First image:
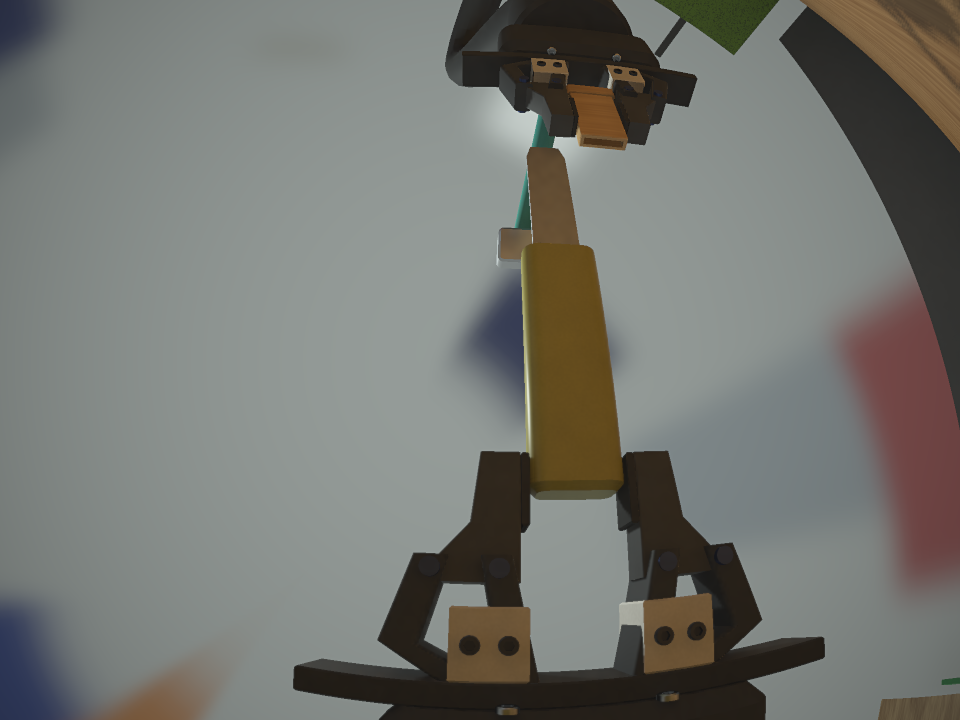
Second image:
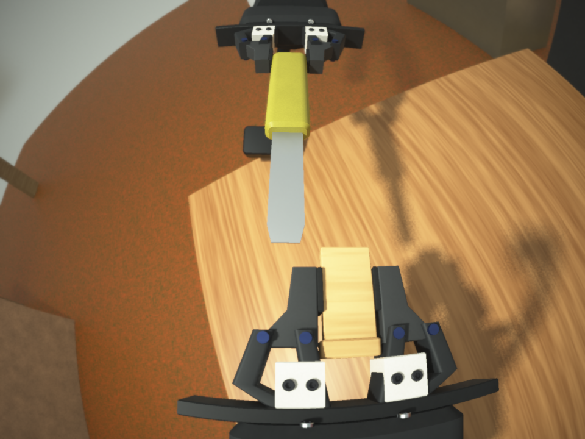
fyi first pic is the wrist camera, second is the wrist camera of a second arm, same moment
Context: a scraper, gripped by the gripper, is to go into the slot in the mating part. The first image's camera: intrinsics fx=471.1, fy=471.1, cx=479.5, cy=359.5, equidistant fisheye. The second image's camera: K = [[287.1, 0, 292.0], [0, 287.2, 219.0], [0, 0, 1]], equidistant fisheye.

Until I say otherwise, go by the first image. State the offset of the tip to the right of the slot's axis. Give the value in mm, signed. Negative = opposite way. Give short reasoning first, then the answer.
Tip at (544, 148), slot at (603, 142)
Gap along the axis ≈ 0.7 mm
Pushed straight in, it lands at (543, 147)
Its miss has a component of 59.4 px left
Scale that way ≈ 2.36 px/mm
Offset = 59.4 / 2.36 = 25.2 mm
So: -25.2
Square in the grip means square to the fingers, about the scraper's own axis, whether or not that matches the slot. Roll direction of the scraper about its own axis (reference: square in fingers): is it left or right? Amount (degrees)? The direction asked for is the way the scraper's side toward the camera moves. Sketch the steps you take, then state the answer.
Across its tip, its midline runs from (530, 147) to (558, 149)
Square in the fingers, that would run from (530, 147) to (558, 149)
So it's rolled about 0°
So: 0 degrees
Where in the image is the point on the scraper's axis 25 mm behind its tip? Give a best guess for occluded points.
(548, 184)
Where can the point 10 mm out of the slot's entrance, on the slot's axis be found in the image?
(607, 156)
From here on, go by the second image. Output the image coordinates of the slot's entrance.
(344, 249)
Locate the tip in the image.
(285, 242)
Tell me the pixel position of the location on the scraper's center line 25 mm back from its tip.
(286, 191)
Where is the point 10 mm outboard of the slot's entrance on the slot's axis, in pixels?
(342, 228)
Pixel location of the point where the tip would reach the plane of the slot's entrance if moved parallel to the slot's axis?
(285, 244)
